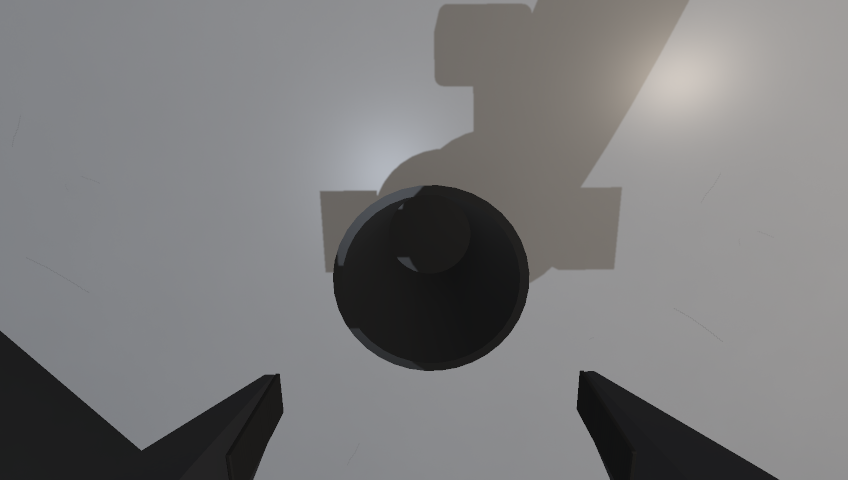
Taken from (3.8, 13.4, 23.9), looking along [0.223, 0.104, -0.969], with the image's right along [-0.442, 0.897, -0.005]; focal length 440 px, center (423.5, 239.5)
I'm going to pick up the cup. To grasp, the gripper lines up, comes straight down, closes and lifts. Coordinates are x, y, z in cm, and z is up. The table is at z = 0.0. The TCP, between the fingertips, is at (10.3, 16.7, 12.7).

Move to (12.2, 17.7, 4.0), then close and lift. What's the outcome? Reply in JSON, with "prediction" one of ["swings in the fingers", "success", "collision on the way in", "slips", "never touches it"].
{"prediction": "slips"}
